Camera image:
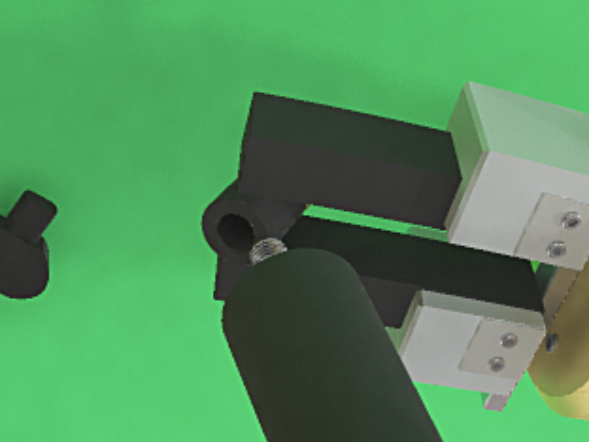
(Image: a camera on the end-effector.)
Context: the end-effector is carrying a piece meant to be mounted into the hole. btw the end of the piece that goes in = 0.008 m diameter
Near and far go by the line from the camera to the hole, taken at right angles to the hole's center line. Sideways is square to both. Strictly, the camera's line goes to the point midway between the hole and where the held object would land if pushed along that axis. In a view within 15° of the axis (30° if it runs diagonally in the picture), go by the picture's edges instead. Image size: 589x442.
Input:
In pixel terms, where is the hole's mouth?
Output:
(234, 233)
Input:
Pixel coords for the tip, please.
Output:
(267, 253)
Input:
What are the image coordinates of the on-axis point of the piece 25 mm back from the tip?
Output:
(301, 328)
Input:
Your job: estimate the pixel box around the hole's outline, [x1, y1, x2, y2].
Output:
[216, 214, 253, 251]
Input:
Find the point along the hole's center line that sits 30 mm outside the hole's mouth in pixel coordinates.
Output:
(162, 311)
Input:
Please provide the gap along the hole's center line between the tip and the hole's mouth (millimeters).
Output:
2
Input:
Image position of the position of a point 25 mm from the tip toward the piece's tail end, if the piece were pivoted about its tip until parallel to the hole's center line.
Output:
(210, 320)
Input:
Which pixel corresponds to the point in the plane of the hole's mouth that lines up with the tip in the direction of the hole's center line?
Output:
(272, 247)
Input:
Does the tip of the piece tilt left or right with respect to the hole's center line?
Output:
Left
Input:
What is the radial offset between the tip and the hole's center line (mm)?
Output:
9
